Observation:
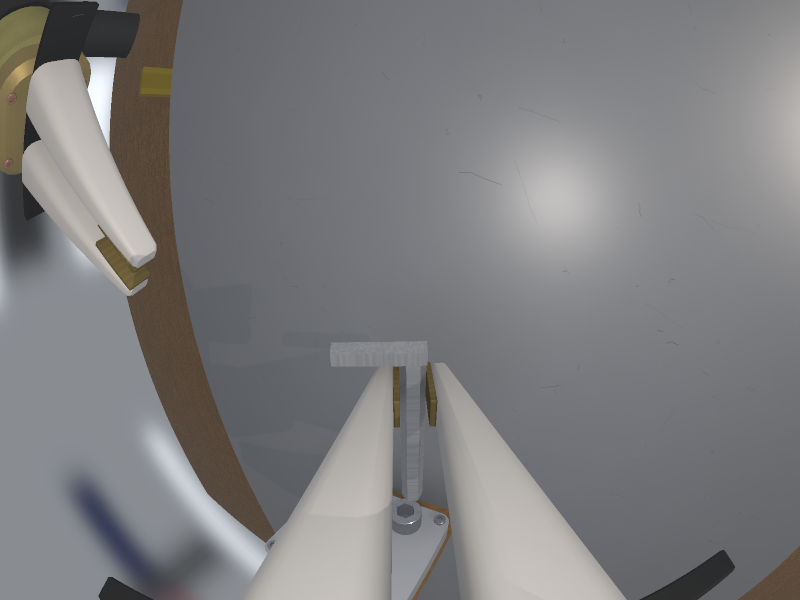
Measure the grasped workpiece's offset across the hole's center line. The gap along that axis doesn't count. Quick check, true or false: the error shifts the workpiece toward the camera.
True
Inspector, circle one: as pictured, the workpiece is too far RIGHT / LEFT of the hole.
Right
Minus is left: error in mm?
3 mm
